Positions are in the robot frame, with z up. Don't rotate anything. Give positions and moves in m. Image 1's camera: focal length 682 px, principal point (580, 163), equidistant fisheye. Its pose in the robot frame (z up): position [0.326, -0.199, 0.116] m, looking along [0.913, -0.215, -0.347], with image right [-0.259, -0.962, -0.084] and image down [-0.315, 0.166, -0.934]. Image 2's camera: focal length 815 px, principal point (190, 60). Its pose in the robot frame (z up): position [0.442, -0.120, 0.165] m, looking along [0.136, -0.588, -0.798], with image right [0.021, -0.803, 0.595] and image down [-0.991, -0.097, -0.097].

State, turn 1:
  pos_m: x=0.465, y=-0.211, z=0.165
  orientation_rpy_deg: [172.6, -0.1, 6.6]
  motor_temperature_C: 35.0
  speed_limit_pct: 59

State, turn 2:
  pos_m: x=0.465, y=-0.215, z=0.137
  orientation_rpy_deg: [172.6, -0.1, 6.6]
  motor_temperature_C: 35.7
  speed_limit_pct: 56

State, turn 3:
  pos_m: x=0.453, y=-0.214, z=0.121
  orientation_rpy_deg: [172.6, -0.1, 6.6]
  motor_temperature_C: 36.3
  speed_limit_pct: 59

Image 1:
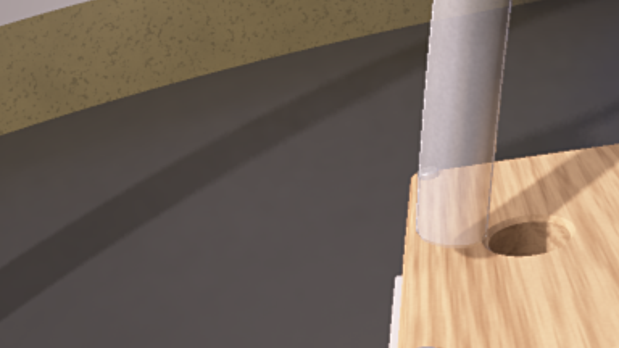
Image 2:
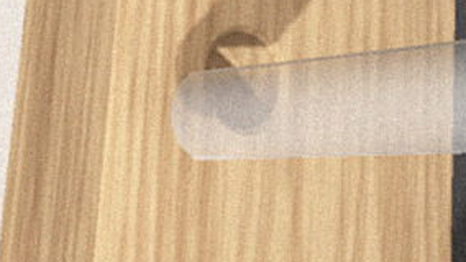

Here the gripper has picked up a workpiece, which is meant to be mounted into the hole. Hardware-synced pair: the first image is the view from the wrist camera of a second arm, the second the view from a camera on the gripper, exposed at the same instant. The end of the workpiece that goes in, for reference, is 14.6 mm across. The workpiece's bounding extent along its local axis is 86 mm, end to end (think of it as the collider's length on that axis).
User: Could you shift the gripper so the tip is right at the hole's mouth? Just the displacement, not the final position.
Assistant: x=0.008, y=-0.017, z=-0.007
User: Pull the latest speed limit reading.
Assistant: 59%
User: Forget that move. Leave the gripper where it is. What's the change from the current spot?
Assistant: x=0.000, y=0.000, z=0.000
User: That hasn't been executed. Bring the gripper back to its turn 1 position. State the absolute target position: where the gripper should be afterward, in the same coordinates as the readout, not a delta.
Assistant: x=0.465, y=-0.211, z=0.165
